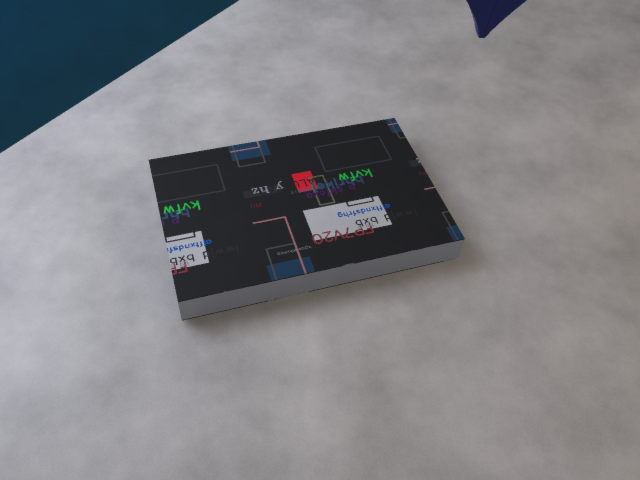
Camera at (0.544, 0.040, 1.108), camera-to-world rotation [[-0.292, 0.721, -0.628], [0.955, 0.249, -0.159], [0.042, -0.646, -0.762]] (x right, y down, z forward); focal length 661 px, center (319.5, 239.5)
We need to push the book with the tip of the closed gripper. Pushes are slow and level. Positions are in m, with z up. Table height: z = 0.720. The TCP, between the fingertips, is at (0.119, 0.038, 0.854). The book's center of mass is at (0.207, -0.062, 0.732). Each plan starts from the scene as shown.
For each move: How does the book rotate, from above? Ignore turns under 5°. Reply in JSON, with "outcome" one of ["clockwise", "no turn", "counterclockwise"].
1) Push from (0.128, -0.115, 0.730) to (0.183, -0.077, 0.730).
{"outcome": "no turn"}
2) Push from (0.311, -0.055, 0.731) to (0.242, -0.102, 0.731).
{"outcome": "clockwise"}
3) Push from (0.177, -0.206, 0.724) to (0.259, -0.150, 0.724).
{"outcome": "counterclockwise"}
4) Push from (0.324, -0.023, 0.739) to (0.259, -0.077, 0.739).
{"outcome": "clockwise"}
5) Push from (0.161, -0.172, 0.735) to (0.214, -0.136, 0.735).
{"outcome": "counterclockwise"}
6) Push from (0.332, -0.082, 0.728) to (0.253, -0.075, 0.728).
{"outcome": "clockwise"}
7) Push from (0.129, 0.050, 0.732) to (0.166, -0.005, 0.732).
{"outcome": "no turn"}
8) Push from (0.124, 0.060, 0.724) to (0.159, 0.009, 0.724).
{"outcome": "no turn"}
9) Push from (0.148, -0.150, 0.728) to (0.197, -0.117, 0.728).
{"outcome": "counterclockwise"}
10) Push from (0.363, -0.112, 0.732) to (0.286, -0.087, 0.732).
{"outcome": "clockwise"}
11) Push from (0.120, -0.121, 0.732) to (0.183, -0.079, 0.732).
{"outcome": "no turn"}
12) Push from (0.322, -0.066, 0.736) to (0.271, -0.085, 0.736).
{"outcome": "clockwise"}
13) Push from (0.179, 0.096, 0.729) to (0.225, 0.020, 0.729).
{"outcome": "clockwise"}
